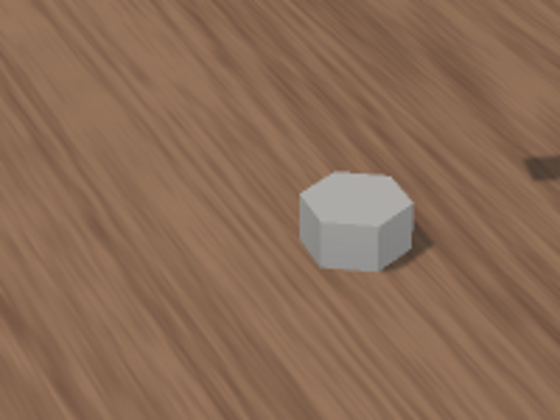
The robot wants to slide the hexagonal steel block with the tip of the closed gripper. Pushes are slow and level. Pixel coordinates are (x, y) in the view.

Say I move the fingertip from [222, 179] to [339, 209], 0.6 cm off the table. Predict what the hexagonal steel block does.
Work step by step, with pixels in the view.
In the view, it goes mostly right.
The center of mass is at [355, 221]. Projected to the push's height, it's at [355, 229].
The push's line passes above the center of mass.
Pushing right, above the center of mass, turns it clockwise.
Answer: It slides, and turns clockwise by about 20° (seen from above).
